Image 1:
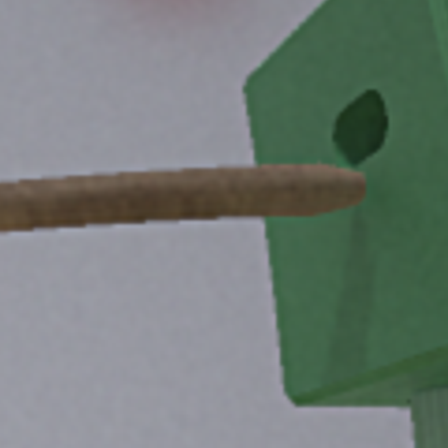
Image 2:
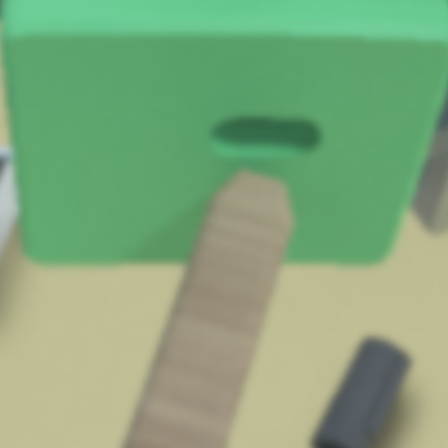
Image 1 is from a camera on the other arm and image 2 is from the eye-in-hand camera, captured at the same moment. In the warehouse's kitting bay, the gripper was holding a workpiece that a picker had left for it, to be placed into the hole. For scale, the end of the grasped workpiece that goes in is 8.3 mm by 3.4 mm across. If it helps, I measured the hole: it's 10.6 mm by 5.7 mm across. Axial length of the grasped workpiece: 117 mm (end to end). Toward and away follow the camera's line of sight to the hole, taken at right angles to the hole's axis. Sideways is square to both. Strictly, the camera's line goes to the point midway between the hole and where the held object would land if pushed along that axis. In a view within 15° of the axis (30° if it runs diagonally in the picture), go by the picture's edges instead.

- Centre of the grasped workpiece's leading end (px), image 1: x=360, y=189
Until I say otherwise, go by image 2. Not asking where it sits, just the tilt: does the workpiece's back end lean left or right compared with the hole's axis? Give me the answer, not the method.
Left
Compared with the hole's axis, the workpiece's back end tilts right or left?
Left
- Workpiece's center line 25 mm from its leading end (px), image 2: x=190, y=399
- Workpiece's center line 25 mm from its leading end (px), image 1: x=84, y=201
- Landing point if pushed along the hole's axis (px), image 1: x=369, y=189
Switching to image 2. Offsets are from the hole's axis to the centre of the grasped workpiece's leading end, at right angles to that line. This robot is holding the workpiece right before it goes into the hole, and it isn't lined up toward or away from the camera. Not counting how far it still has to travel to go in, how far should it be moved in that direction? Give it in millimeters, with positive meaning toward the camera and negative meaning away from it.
+5.4 mm
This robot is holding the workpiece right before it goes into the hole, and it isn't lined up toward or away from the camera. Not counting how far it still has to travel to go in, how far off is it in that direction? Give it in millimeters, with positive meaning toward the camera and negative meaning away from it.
-5.4 mm
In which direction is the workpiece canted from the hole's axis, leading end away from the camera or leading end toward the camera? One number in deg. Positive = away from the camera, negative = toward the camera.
4
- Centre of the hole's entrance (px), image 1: x=359, y=130
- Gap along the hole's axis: 0.9 mm
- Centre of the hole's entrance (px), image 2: x=265, y=137
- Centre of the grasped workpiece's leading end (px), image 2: x=260, y=182
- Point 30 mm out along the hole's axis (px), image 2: x=294, y=427
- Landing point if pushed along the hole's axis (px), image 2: x=260, y=175
